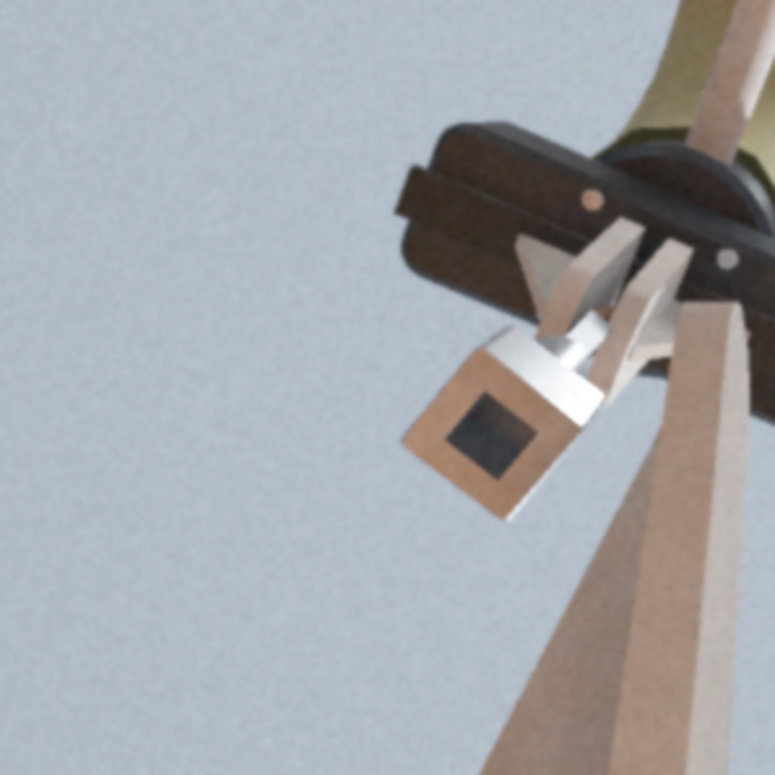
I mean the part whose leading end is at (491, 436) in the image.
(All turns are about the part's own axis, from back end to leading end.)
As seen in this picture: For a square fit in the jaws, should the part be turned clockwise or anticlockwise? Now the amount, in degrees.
17° anticlockwise
